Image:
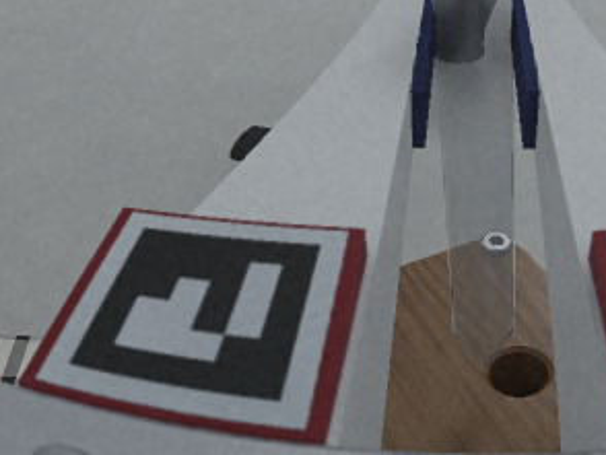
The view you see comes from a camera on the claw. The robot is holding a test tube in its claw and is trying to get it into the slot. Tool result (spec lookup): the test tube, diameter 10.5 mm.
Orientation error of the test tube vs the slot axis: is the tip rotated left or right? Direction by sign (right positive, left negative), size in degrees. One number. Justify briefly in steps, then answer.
Tip at x=484, y=360
50 mm back along its center line: x=477, y=117
If it were straight, that would be at x=487, y=123
The difference has a component of 11.0 px left
At about 7.26 px/mm, that's 11.0 / 7.26 = 1.5 mm
Its top leans asin(1.5 / 50) = 2° that way, so its tip points right
So: 2
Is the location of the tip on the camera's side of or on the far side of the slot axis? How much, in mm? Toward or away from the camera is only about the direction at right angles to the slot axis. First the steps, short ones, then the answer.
Tip at x=484, y=360, slot at x=518, y=371
Gap along the axis ≈ 7.5 mm
Pushed straight in, it lands at x=483, y=385
Its miss has a component of 15.1 px towards the camera
Scale that way ≈ 4.05 px/mm
Offset = 15.1 / 4.05 = 3.7 mm
So: 3.7 mm to the camera's side
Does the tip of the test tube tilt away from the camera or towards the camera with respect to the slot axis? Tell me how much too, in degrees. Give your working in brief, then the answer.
Tip at x=484, y=360
50 mm back along its center line: x=477, y=117
If it were straight, that would be at x=487, y=123
The difference has a component of 6.6 px away from the camera
At about 3.7 px/mm, that's 6.6 / 3.7 = 1.8 mm
Its top leans asin(1.8 / 50) = 2° that way, so its tip points towards the camera
So: 2° towards
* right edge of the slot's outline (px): x=549, y=371
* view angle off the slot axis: 39°
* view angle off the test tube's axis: 42°
